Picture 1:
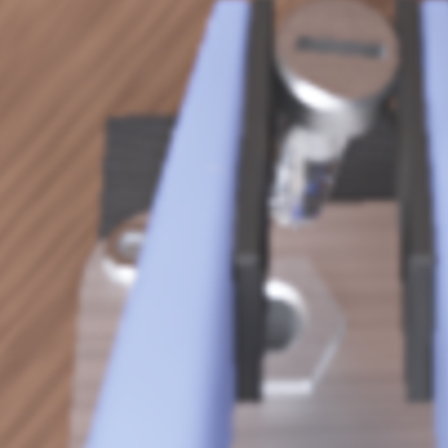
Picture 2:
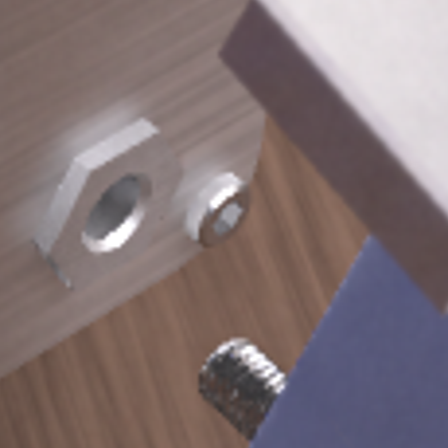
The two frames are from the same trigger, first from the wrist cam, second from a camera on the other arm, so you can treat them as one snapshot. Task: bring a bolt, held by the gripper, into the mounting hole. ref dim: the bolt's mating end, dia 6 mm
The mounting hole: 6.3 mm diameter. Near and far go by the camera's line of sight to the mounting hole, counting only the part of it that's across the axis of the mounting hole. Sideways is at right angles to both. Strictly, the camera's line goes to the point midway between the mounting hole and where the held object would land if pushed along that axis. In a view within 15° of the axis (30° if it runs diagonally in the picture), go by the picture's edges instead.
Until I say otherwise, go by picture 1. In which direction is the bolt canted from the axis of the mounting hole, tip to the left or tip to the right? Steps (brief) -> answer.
Tip at (294,198)
20 mm back along its center line: (328,89)
If it were straight, that would be at (291,72)
The difference has a component of 35.5 px to the right
At about 11.23 px/mm, that's 35.5 / 11.23 = 3.2 mm
Its rear end leans asin(3.2 / 20) = 9° that way, so its tip points to the left
Answer: Left

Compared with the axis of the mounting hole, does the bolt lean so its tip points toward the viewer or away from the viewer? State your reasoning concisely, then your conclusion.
Tip at (294,198)
20 mm back along its center line: (328,89)
If it were straight, that would be at (291,72)
The difference has a component of 16.0 px toward the viewer
At about 9.36 px/mm, that's 16.0 / 9.36 = 1.7 mm
Its rear end leans asin(1.7 / 20) = 5° that way, so its tip points away from the viewer
Answer: Away

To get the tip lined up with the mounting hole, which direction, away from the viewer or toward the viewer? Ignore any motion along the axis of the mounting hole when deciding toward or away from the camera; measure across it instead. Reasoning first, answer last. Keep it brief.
Picture 1: tip at (294,198), mounting hole at (270,319)
Picture 2: tip at (225,368), mounting hole at (118,212)
Let g be the gap along the axis, d the offset away from picture 1's camera, and s the offset to the right in picture 1
s ≈ 2.9 mm
In picture 1 it looks 10.9 mm out along the axis: 0.49 g + 0.87 d - 0.01 s = 10.9
In picture 2 it looks 14.3 mm out along the axis: 0.87 g + 0.38 d - 0.31 s = 14.3
Solving: g = 15.9 mm, d = 3.6 mm
Answer: Toward

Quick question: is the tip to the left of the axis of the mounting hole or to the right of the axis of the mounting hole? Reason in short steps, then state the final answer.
Tip at (294,198), mounting hole at (270,319)
Gap along the axis ≈ 15.7 mm
Pushed straight in, it lands at (296,284)
Its miss has a component of 28.1 px to the right
Scale that way ≈ 9.83 px/mm
Offset = 28.1 / 9.83 = 2.9 mm
Answer: Right

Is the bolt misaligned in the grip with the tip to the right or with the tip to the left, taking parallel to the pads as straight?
Left
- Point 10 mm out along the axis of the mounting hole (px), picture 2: (204,279)
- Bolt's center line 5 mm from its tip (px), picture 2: (263,404)
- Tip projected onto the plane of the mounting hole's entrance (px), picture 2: (89,261)
